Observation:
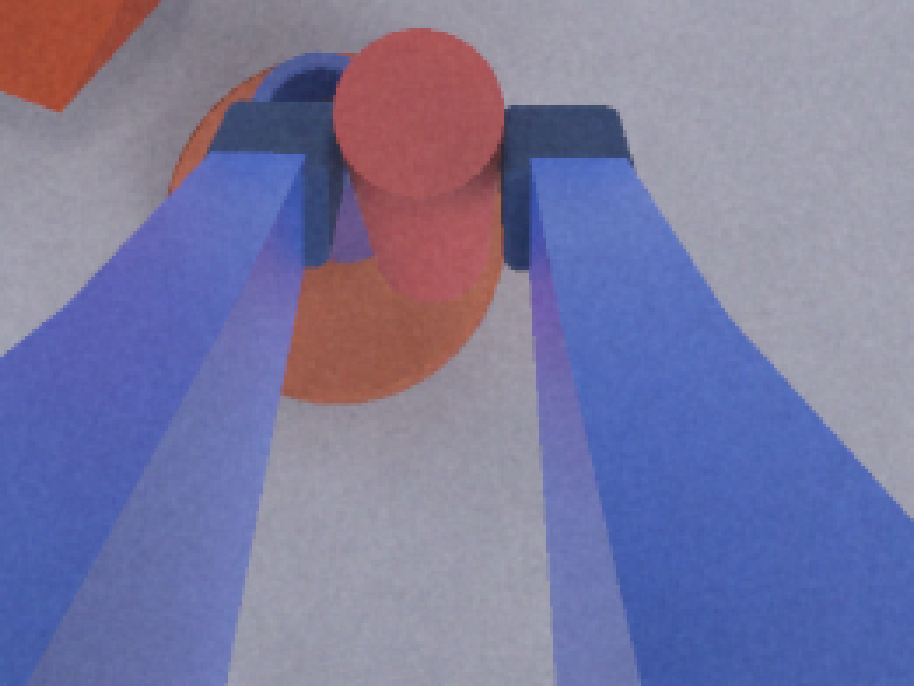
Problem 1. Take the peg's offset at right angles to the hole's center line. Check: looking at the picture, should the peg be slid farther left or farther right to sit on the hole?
Farther left
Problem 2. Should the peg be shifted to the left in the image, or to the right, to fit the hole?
It should be shifted to the left.
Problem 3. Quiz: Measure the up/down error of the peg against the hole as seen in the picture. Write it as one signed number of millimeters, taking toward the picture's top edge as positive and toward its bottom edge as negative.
-14.2 mm
